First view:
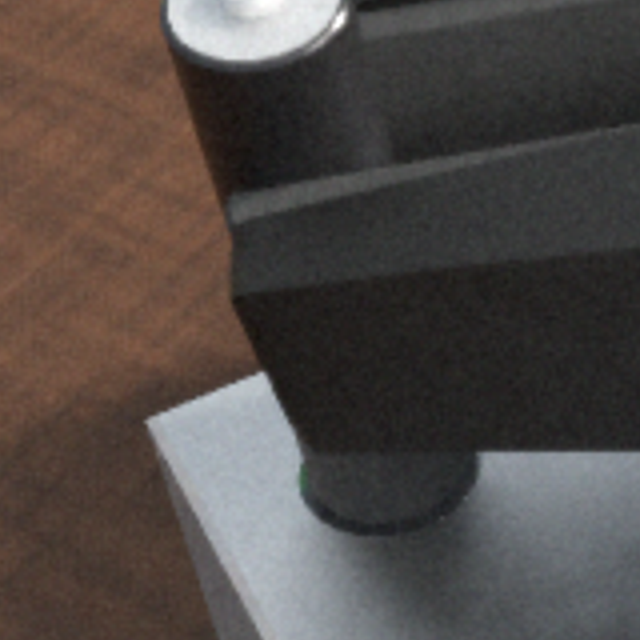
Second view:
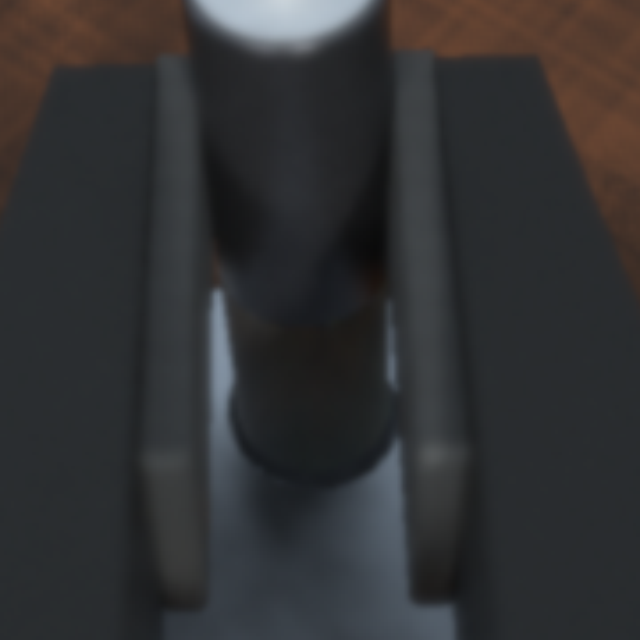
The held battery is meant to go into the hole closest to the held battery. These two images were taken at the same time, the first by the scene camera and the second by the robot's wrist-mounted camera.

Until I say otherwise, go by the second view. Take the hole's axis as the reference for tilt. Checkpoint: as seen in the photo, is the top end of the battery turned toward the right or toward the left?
left

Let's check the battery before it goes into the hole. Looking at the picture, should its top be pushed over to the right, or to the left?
Right

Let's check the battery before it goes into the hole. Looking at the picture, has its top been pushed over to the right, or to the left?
Left
